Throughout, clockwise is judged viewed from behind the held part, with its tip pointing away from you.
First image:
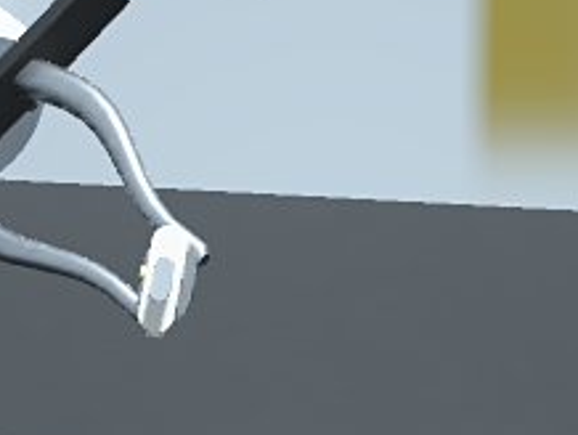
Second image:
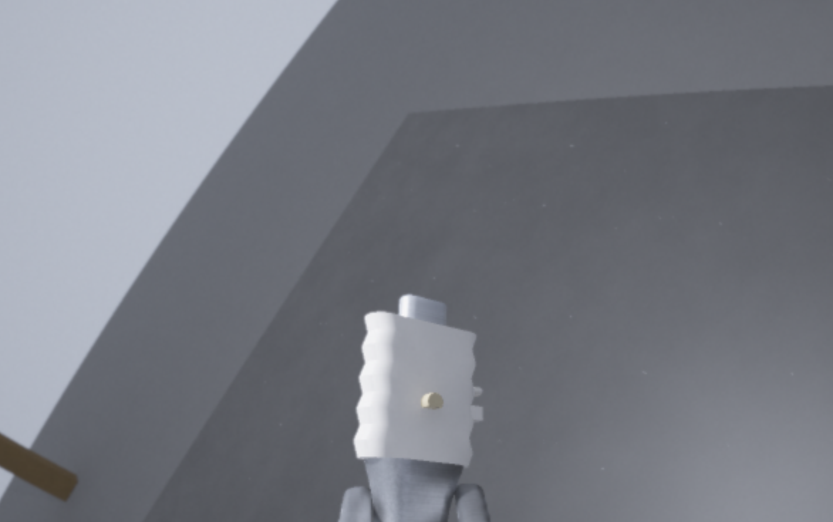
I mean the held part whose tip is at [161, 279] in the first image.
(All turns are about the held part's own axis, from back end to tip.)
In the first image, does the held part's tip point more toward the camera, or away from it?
Toward
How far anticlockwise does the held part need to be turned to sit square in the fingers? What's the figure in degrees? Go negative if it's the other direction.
31.2
